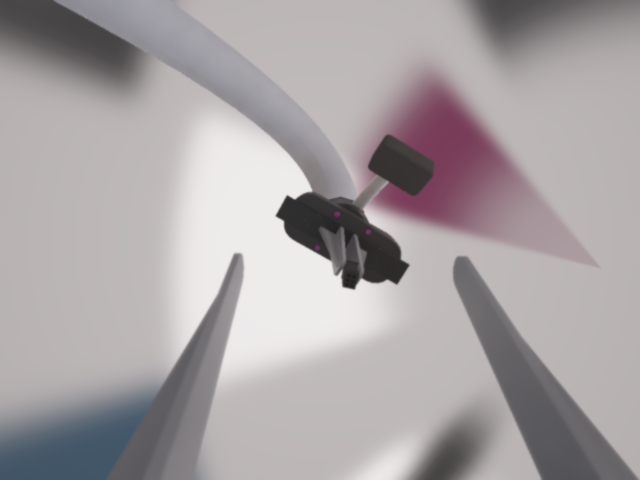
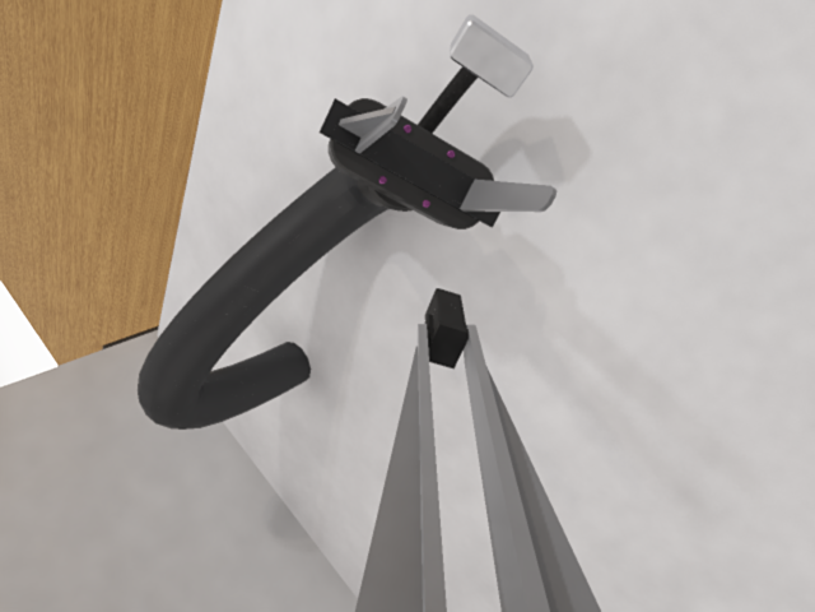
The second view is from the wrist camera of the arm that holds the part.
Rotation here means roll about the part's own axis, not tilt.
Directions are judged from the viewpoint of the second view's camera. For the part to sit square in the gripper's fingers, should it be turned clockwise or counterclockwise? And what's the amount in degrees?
18° counterclockwise
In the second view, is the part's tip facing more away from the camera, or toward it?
away
